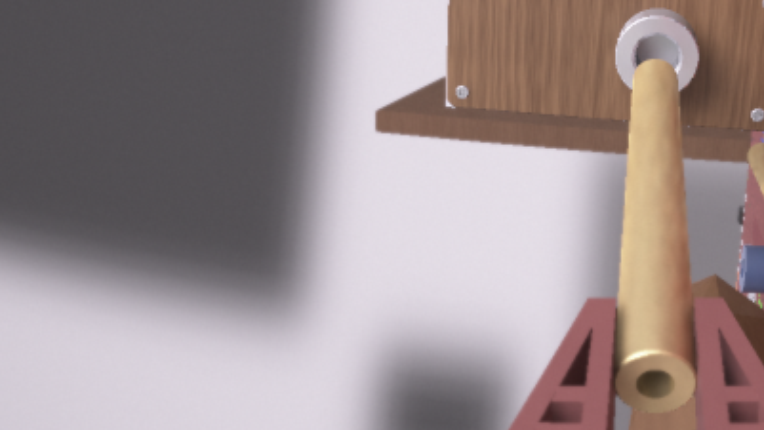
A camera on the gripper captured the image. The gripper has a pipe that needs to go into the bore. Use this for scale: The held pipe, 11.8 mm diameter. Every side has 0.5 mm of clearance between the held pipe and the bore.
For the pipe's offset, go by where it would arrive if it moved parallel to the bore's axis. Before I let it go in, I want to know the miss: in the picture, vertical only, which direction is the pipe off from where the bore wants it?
Down
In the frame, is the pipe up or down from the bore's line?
It's down from the line in the frame.
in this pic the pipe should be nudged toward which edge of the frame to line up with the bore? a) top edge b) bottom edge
a
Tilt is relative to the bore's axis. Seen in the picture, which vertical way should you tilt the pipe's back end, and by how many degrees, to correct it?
Up, 6°
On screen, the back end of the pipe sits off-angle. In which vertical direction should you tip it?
Up
